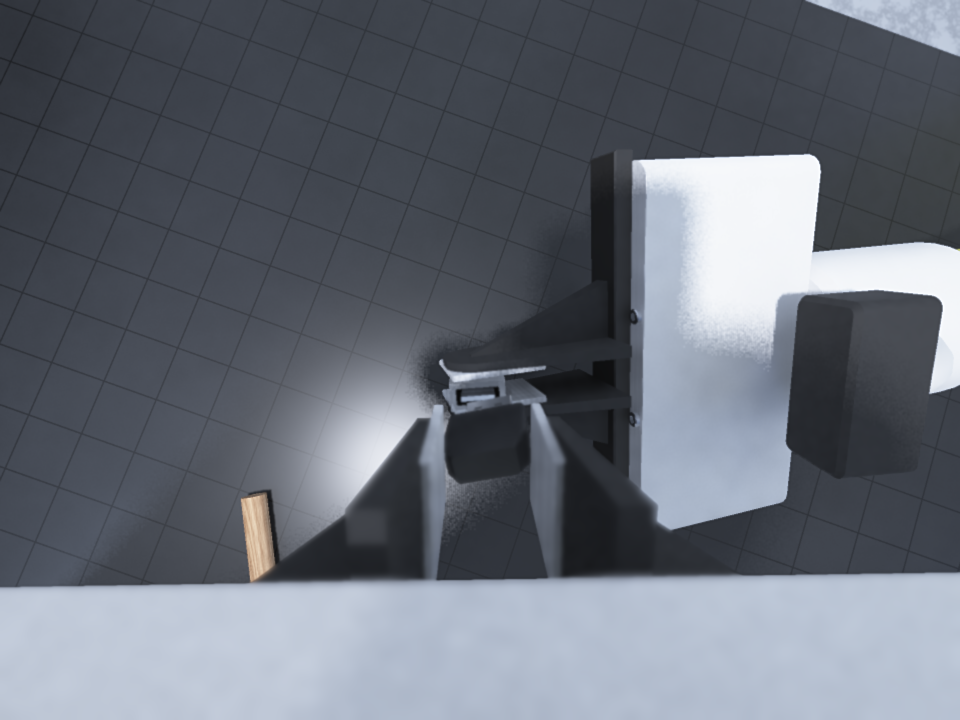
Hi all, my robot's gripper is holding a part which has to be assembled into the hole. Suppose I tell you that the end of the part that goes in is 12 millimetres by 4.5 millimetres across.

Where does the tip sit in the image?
(490, 406)
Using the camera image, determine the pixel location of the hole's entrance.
(477, 396)
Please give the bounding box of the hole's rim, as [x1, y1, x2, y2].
[455, 386, 500, 406]
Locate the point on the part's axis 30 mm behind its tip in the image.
(486, 457)
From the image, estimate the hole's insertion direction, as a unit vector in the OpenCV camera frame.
[-0.01, -0.25, 0.97]
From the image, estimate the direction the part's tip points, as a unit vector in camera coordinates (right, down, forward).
[0.05, -0.26, 0.97]
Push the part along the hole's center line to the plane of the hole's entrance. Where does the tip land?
(489, 395)
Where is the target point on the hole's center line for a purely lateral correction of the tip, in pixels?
(478, 407)
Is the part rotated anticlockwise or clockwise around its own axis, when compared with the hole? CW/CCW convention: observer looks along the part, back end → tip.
Anticlockwise
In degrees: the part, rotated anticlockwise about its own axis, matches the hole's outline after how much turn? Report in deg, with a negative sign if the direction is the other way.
-8
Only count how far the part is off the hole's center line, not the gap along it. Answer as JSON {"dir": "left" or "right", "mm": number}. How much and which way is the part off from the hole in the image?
{"dir": "right", "mm": 3}
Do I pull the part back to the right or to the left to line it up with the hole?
left
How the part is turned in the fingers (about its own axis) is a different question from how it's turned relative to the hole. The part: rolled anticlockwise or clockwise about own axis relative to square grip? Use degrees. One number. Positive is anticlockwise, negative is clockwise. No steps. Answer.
12
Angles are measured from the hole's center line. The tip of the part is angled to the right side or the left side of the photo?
It is angled to the right side.
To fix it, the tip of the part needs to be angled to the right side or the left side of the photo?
It needs to be angled to the left side.
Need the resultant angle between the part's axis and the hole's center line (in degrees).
4°
